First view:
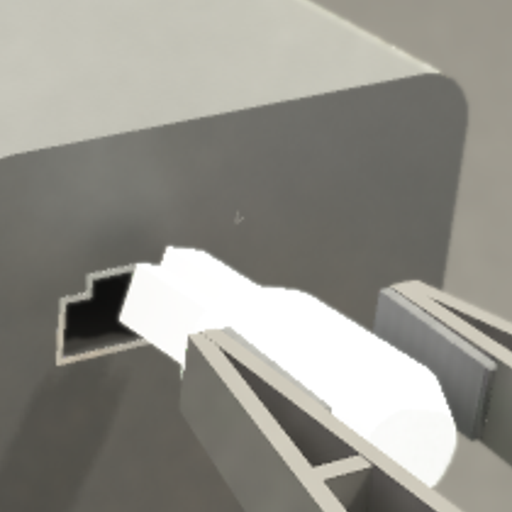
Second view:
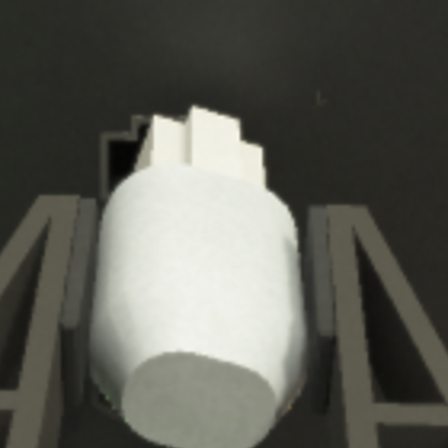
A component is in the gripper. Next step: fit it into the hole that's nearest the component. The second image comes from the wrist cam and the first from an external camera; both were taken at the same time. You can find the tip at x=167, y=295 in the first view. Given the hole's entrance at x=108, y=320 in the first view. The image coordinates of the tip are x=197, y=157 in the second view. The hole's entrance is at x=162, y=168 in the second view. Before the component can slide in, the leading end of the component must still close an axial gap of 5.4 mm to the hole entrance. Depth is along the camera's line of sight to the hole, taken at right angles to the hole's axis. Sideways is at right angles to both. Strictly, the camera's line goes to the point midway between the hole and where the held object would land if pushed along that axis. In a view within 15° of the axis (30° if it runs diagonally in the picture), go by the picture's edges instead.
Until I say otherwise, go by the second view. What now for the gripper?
Turn the component 17° counterclockwise, as seen from its rear end. Move the component 3.7 mm left and 4.9 mm away from the camera. Then guide it straight in.
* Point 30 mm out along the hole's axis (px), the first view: x=265, y=442
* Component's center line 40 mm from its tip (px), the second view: x=199, y=400
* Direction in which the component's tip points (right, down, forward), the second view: [-0.02, -0.51, 0.86]
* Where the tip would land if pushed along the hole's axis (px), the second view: x=199, y=131
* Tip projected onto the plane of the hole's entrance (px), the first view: x=141, y=275
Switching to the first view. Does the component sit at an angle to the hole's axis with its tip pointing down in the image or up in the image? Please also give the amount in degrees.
Down, 2°
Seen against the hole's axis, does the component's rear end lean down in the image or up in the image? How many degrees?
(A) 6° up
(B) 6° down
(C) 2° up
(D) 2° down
C
